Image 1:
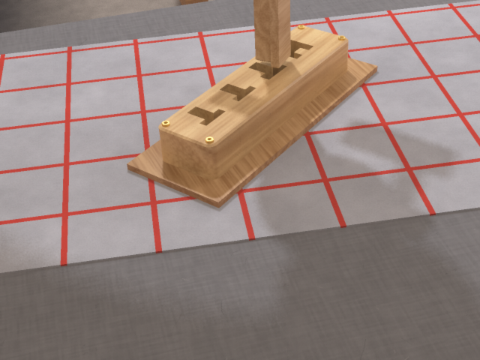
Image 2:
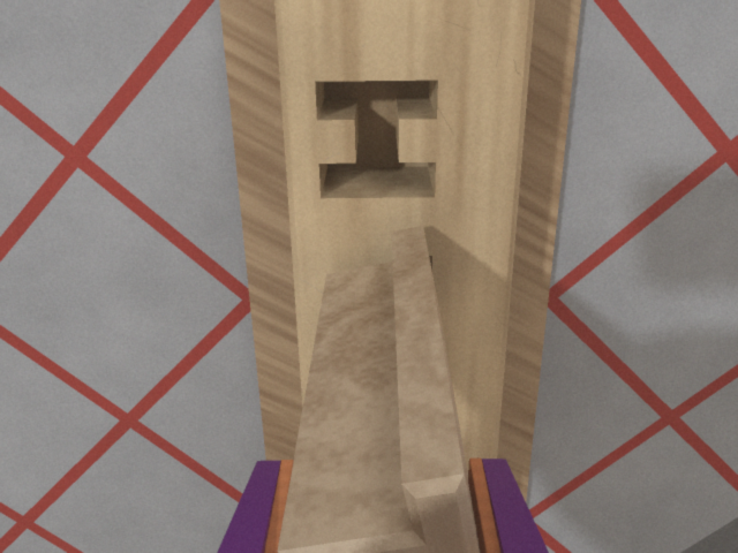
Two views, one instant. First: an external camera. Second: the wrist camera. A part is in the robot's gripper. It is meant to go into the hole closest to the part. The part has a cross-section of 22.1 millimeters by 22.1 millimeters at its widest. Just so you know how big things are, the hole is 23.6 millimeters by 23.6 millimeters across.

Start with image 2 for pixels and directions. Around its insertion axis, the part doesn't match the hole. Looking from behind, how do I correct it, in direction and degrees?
Clockwise by 11°
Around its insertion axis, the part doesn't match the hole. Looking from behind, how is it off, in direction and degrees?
Counter-clockwise by 11°
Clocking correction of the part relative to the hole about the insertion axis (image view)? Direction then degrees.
CW 11 deg
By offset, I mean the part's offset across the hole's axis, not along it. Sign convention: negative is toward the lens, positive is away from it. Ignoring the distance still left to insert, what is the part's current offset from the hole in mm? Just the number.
-7.7
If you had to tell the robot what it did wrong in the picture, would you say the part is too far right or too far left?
I'd say it's too far right.
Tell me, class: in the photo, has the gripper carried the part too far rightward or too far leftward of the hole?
It has carried it too far rightward.
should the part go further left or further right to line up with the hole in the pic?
further left
